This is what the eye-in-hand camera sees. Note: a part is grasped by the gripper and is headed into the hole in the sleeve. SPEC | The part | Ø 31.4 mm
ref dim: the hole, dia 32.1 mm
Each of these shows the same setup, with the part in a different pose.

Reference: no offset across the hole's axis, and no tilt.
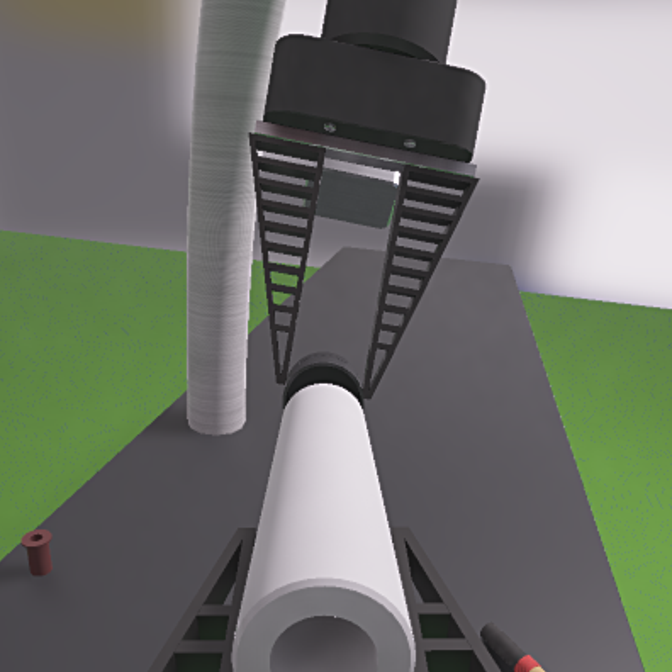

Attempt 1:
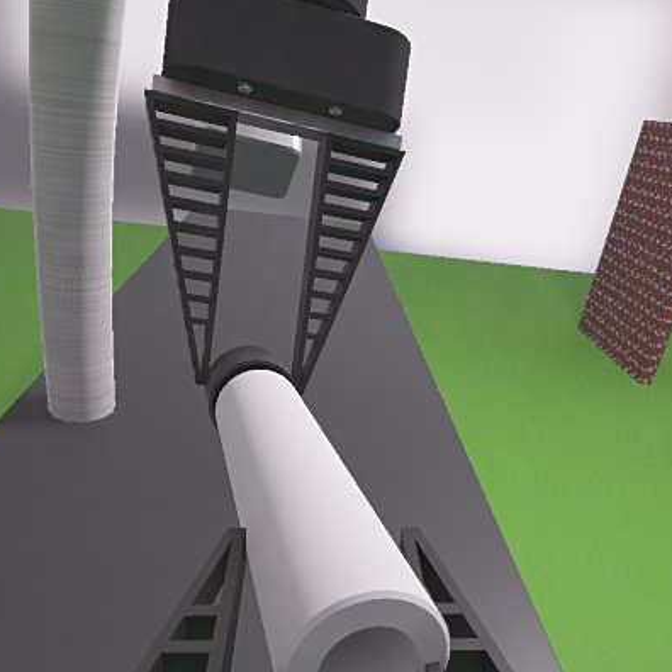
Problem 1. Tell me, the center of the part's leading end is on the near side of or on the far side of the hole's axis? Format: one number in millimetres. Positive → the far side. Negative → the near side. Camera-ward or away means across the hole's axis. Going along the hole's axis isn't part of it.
0.0
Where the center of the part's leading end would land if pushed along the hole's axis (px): (255, 404)
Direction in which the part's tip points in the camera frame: [-0.25, -0.33, 0.91]

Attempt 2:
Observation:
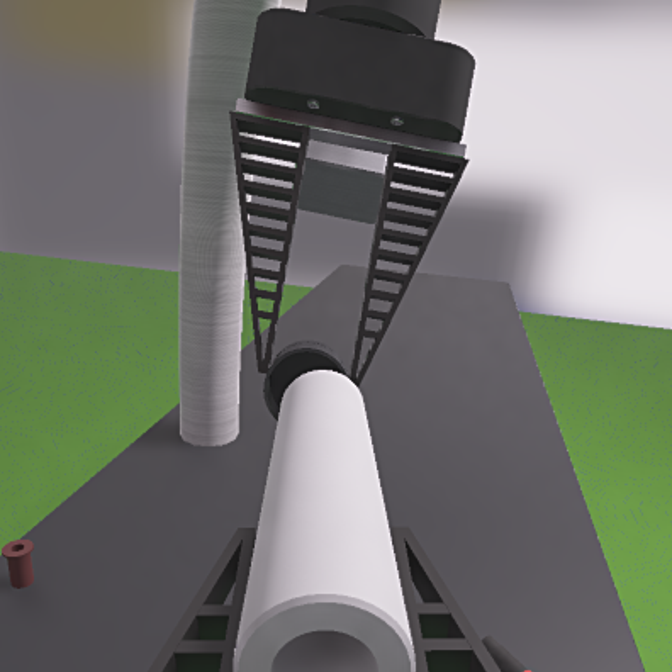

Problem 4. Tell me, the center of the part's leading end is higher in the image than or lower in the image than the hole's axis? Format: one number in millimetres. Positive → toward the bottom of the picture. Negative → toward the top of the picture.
3.4
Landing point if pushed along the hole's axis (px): (322, 399)
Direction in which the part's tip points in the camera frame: [-0.02, -0.33, 0.94]

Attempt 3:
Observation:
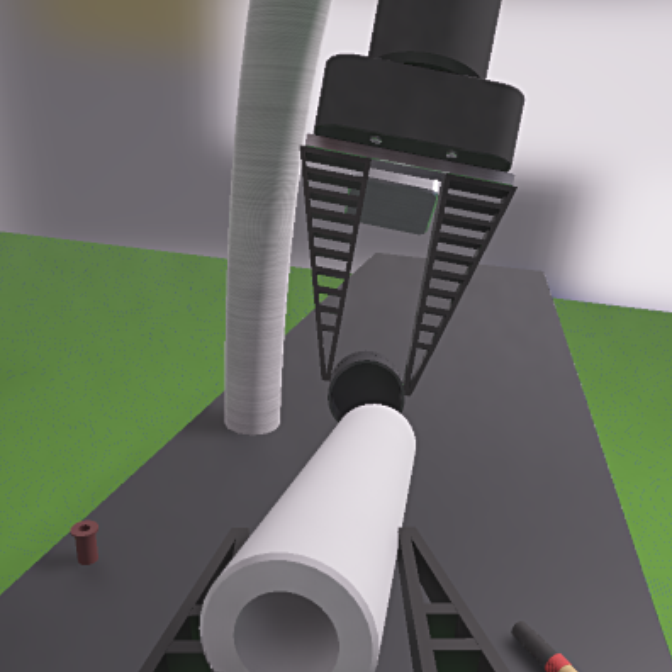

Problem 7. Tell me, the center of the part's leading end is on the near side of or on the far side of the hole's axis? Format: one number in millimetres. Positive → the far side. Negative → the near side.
6.2
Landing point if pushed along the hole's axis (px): (370, 410)
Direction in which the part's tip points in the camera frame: [0.18, -0.18, 0.97]

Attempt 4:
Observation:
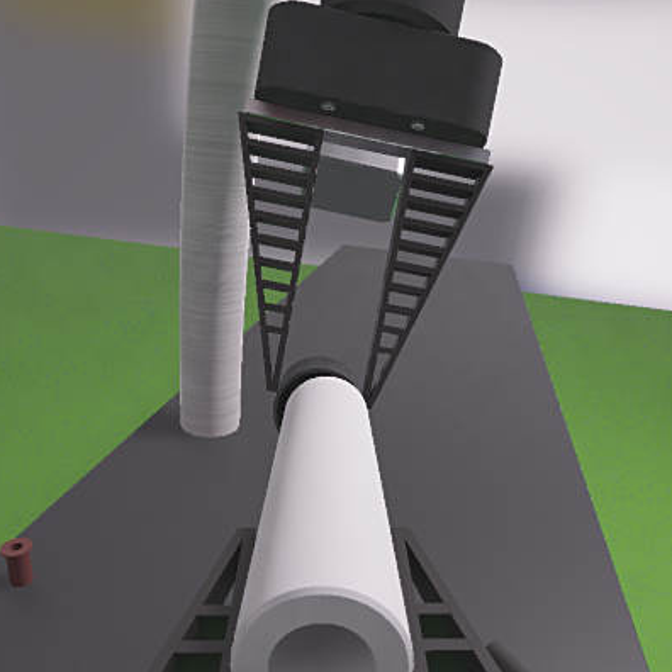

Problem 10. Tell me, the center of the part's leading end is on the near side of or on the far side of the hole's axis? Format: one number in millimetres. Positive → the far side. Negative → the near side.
0.4
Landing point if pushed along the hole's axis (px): (326, 413)
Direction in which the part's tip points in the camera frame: [-0.01, -0.30, 0.95]

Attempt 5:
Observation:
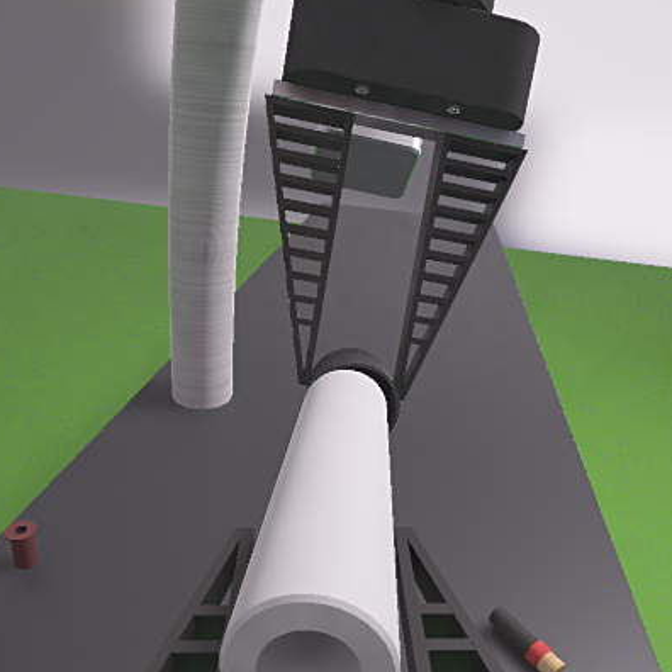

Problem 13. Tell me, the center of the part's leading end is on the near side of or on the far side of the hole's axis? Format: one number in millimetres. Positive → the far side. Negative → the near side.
-1.0
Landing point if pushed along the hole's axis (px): (344, 407)
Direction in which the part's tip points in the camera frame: [0.06, -0.33, 0.94]

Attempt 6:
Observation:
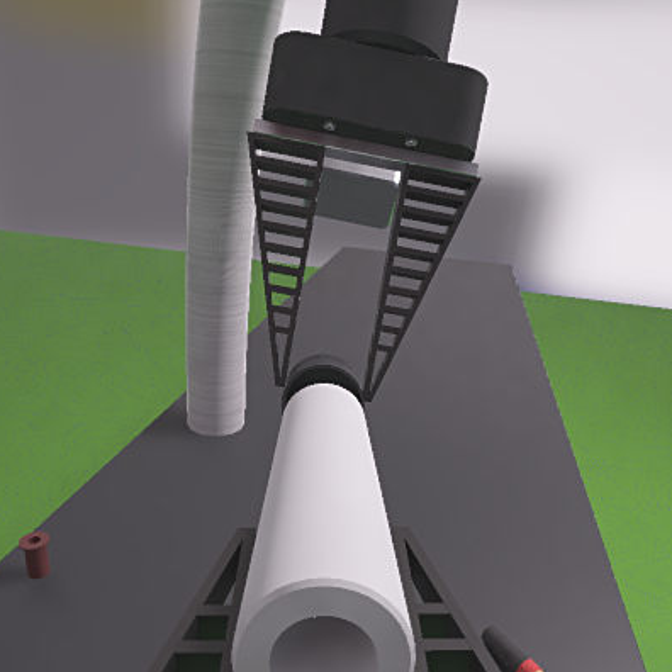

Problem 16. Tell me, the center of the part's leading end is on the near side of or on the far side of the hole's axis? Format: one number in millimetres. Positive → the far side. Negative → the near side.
-0.1
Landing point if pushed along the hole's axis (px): (323, 405)
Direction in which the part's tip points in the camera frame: [-0.01, -0.27, 0.96]

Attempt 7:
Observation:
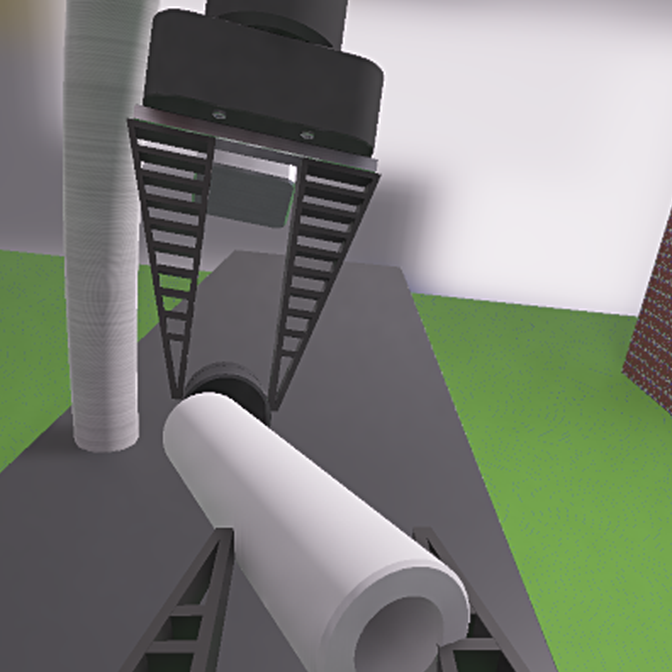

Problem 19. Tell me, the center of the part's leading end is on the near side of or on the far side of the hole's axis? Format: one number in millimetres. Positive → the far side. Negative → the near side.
2.4
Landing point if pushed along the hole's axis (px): (206, 424)
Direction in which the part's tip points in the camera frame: [-0.43, -0.23, 0.87]
